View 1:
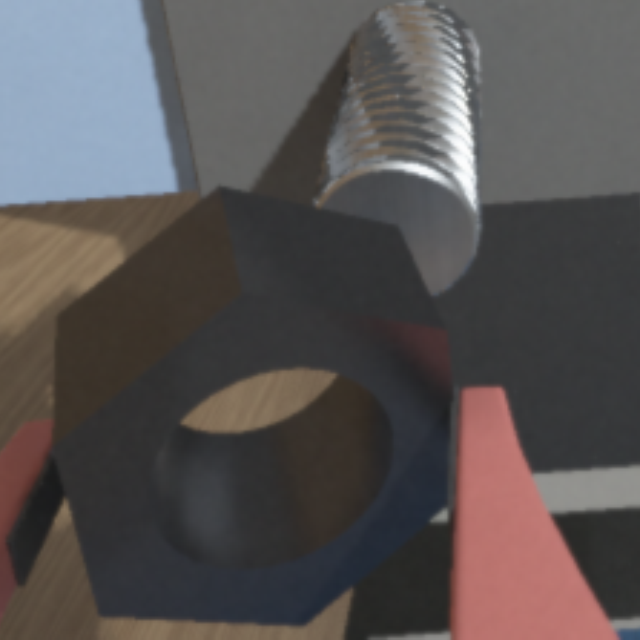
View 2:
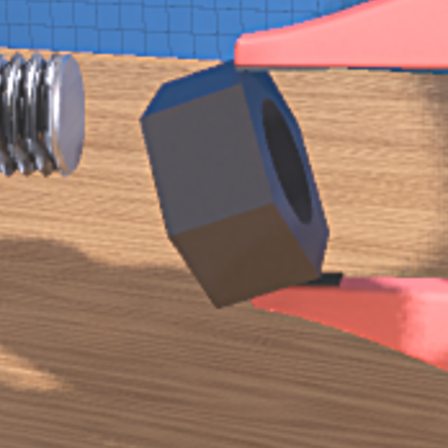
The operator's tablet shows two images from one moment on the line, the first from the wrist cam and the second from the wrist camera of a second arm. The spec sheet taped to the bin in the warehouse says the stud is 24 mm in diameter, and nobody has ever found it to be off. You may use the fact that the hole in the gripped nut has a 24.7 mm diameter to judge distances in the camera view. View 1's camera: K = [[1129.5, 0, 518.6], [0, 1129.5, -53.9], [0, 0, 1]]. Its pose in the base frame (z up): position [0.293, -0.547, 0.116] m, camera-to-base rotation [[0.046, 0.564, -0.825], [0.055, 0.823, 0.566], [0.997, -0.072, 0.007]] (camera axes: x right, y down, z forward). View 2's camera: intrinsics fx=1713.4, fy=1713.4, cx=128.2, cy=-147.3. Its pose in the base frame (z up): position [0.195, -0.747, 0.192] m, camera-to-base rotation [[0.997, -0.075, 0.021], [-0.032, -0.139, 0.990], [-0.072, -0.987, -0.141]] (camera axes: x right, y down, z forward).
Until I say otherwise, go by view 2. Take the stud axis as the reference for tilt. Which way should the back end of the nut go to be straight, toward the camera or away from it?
Away from the camera, by 6.0°.
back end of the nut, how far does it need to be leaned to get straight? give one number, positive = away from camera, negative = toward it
+6.0°
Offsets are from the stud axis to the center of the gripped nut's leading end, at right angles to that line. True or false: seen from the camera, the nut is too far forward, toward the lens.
False
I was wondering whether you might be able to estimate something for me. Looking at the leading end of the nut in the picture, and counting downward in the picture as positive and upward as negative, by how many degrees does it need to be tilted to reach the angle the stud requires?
-17.3°
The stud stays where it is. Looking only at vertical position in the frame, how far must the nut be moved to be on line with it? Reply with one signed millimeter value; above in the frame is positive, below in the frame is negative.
+15 mm
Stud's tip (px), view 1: (394, 237)
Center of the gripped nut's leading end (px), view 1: (249, 345)
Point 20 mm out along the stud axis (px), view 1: (382, 338)
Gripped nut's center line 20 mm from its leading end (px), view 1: (275, 468)
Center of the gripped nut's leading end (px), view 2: (187, 193)
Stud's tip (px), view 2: (72, 113)
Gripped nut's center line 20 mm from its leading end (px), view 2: (285, 161)
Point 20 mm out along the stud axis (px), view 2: (174, 112)
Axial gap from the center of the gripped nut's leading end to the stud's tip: 22 mm
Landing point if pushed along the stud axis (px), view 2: (76, 194)
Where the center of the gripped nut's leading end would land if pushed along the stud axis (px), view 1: (279, 234)
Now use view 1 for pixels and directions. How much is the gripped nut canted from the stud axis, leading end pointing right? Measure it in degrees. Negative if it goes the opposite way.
-17.5
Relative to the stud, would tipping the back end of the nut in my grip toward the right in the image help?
No
